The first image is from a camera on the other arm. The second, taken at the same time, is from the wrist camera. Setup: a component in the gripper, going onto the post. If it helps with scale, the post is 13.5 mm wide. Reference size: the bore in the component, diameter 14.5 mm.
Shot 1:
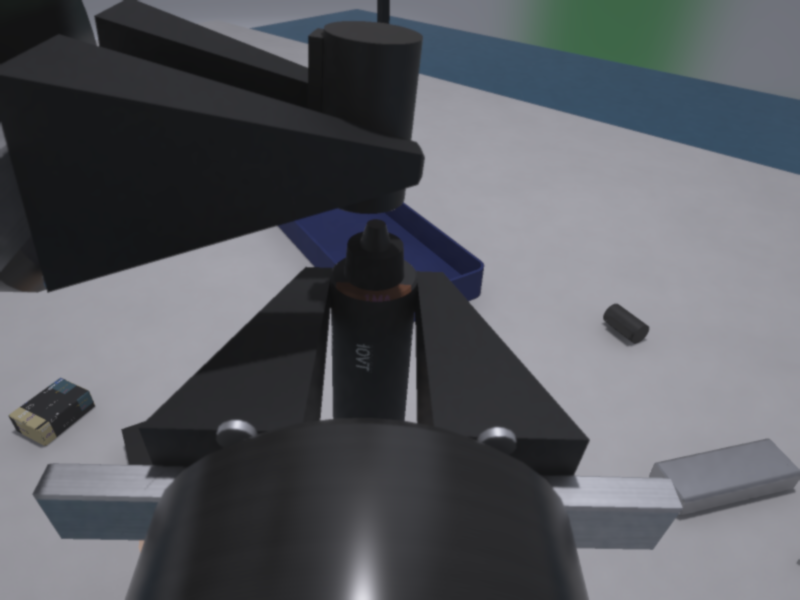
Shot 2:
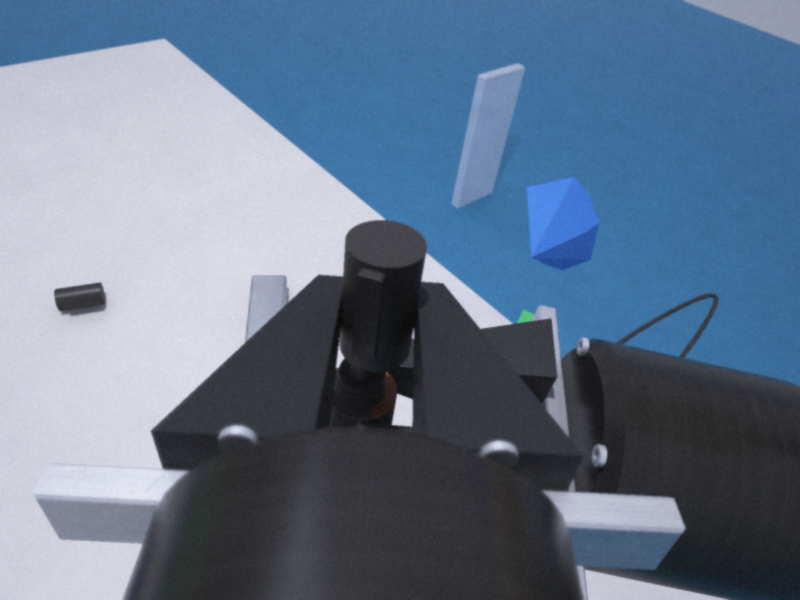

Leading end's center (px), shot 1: (362, 195)
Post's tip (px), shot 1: (376, 223)
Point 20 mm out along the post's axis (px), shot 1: (379, 130)
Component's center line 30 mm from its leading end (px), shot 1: (373, 31)
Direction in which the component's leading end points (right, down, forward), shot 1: [-0.10, 0.81, 0.58]
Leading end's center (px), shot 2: (374, 346)
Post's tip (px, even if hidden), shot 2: (363, 357)
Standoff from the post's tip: 8 mm
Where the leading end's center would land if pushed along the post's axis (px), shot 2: (372, 367)
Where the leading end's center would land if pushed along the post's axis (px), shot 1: (362, 229)
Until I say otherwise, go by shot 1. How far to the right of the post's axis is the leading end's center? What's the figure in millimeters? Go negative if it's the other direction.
-3
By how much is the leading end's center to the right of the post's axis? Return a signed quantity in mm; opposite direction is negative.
-3
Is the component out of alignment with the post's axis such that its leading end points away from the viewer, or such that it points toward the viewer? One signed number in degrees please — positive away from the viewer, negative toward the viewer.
0
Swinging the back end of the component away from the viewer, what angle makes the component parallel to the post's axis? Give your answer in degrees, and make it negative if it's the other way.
0
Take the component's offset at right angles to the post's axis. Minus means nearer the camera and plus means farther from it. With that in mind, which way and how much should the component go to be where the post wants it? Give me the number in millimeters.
+3 mm
